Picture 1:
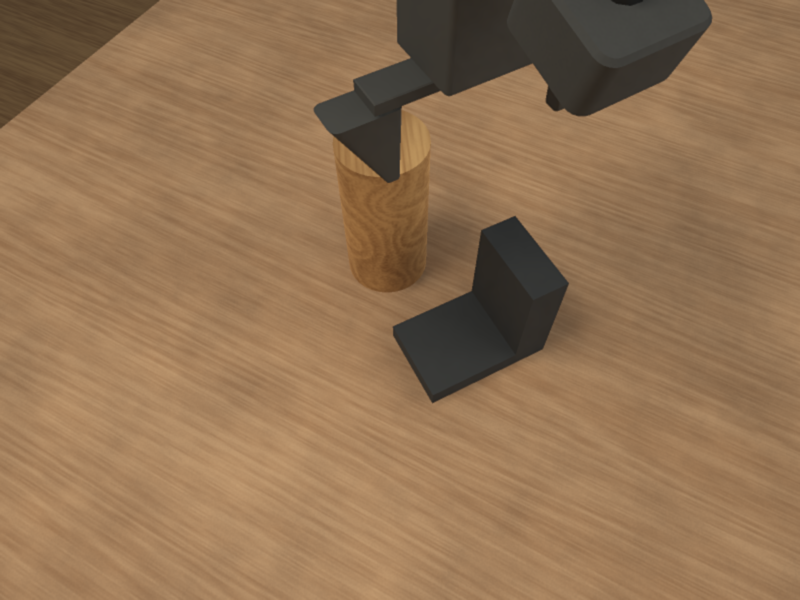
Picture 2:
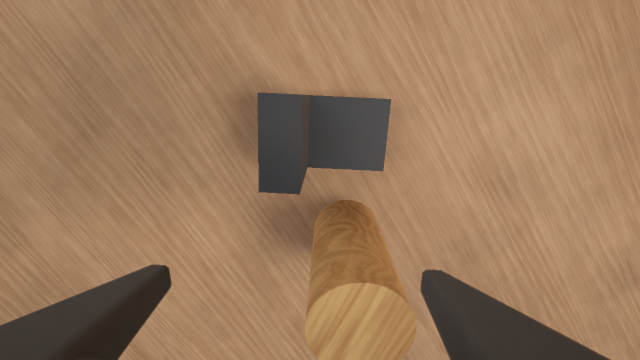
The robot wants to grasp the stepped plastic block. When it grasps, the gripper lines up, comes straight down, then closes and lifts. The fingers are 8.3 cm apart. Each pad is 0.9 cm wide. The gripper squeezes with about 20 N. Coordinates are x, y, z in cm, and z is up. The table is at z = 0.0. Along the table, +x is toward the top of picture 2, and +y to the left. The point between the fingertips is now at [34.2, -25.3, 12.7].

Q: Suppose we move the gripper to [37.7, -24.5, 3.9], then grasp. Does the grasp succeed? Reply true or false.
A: true

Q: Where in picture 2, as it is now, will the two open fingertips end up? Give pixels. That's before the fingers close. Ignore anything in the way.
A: [226, 135] and [366, 136]

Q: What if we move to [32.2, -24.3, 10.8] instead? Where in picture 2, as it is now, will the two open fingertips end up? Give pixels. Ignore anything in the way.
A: [178, 290] and [378, 294]
